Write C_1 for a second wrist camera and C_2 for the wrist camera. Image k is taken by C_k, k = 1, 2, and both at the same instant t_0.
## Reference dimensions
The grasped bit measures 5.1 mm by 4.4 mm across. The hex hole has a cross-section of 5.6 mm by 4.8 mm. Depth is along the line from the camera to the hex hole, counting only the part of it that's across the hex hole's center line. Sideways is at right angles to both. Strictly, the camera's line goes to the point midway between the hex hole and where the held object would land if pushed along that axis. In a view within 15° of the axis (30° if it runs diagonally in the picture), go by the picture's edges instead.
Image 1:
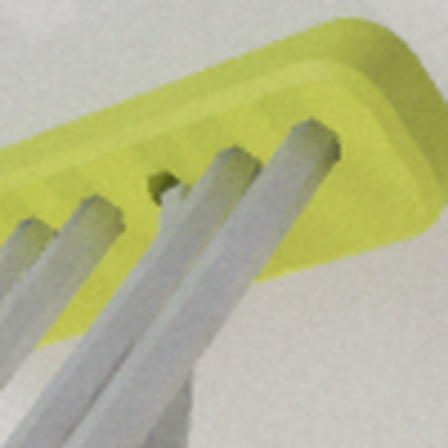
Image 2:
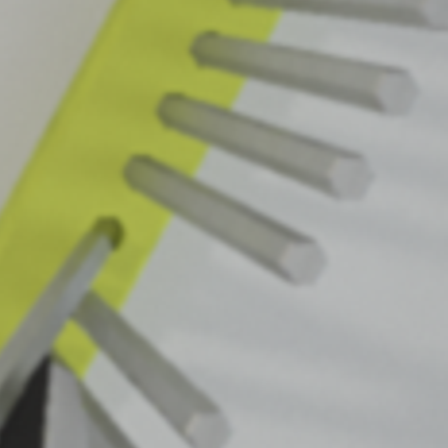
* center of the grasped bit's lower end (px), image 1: [187, 199]
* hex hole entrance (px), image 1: [169, 192]
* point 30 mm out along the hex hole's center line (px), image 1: [22, 389]
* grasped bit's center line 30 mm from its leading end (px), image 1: [162, 432]
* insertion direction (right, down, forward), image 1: [0.46, -0.70, 0.55]
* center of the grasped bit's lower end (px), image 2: [95, 247]
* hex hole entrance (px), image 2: [107, 234]
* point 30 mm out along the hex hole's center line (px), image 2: [156, 271]
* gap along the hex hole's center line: 1.0 mm
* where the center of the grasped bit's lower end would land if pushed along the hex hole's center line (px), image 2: [93, 246]
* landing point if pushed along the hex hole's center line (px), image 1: [191, 193]

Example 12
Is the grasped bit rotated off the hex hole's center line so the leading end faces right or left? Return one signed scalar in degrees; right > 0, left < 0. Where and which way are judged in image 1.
-21

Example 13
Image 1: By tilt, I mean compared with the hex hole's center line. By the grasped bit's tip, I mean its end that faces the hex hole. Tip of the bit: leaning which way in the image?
Left

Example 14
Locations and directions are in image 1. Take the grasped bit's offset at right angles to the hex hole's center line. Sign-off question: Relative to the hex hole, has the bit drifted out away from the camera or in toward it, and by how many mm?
In toward the camera, 1.8 mm

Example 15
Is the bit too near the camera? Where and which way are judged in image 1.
Yes

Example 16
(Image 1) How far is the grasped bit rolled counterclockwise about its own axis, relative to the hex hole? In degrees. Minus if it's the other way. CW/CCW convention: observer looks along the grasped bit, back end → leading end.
+1

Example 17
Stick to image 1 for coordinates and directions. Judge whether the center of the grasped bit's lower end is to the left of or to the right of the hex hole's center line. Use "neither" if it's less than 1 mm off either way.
right

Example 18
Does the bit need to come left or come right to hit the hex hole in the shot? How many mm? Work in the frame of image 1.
Left, 1.7 mm
